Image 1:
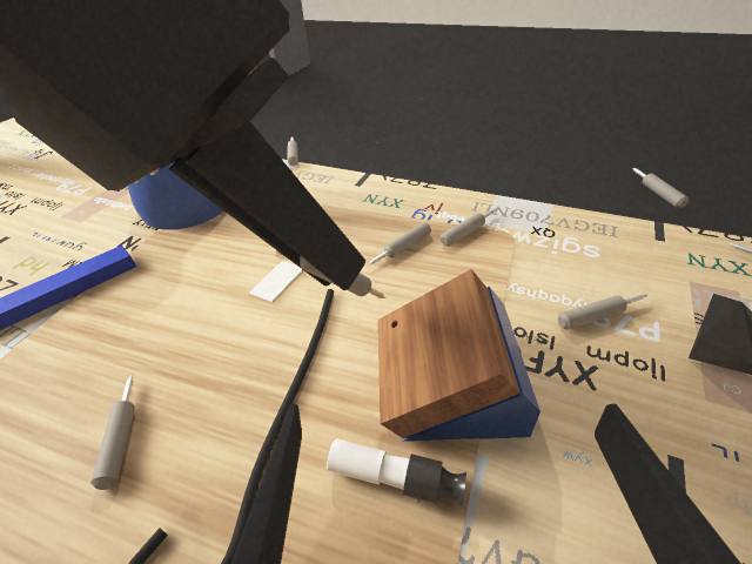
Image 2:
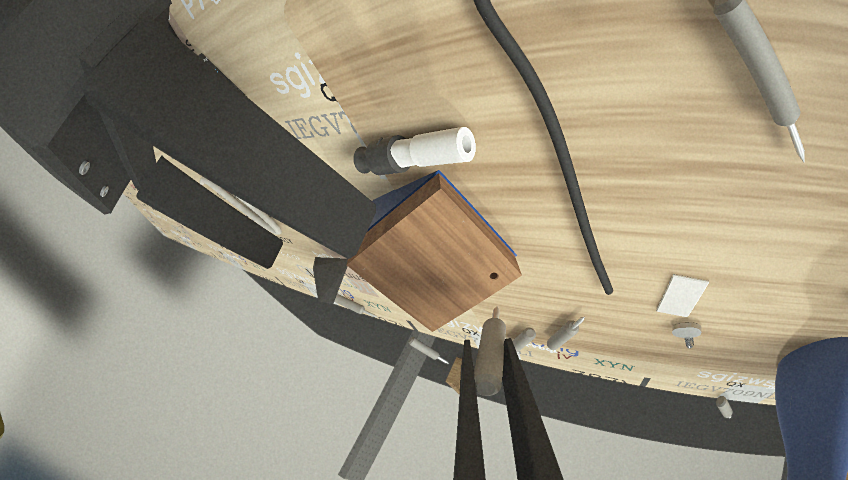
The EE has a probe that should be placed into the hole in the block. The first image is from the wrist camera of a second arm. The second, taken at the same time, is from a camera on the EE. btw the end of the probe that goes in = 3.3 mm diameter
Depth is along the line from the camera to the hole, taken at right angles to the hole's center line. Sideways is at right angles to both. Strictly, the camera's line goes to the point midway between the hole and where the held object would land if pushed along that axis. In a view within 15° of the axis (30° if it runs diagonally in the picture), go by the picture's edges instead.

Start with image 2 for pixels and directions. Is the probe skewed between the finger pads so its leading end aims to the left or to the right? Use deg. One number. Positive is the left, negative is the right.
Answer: -14
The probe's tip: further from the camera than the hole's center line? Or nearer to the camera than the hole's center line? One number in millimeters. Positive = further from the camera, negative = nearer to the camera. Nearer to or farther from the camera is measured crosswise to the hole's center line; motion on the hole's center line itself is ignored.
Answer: +7.6
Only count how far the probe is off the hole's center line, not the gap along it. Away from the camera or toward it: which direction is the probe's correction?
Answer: Toward the camera.
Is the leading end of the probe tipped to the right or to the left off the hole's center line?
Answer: Right
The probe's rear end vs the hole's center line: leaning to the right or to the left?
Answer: Left
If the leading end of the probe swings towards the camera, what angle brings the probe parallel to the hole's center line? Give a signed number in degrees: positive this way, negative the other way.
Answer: +19
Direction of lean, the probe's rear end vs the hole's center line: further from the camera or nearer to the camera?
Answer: Nearer
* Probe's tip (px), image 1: [385, 298]
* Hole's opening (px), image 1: [394, 324]
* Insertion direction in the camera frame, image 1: [0.62, 0.58, 0.54]
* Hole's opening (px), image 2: [493, 276]
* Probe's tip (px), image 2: [496, 306]
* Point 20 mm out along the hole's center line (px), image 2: [500, 302]
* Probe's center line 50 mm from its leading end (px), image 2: [489, 366]
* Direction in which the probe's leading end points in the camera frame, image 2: [0.24, -0.29, 0.93]
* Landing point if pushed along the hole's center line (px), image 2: [492, 287]
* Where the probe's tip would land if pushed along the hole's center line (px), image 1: [401, 312]
